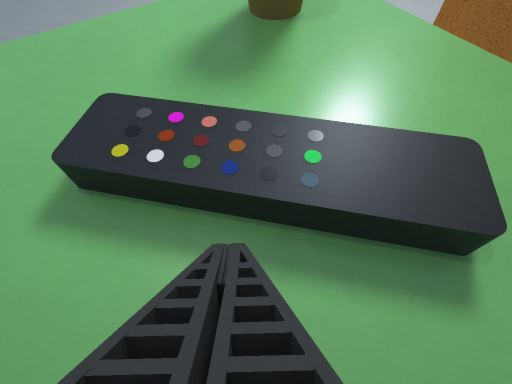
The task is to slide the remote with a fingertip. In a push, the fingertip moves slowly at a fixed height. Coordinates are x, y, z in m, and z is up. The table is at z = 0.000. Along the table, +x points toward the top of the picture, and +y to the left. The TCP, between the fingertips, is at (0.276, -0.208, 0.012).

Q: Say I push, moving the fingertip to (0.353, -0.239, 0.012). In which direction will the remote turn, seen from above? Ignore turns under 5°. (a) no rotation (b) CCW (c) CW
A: b

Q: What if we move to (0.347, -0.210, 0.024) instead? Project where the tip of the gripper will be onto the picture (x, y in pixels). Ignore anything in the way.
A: (238, 99)
